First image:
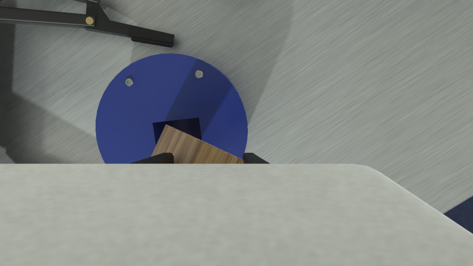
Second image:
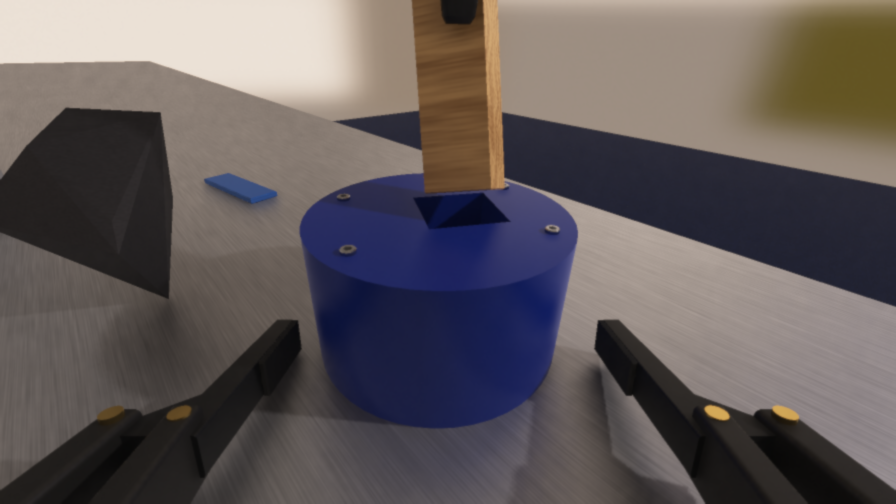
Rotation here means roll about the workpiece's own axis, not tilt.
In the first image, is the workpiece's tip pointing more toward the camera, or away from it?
away
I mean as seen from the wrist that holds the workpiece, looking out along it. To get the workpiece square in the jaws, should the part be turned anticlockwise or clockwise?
anticlockwise
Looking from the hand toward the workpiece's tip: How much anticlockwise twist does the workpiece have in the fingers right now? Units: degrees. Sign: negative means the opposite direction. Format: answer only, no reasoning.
-26.4
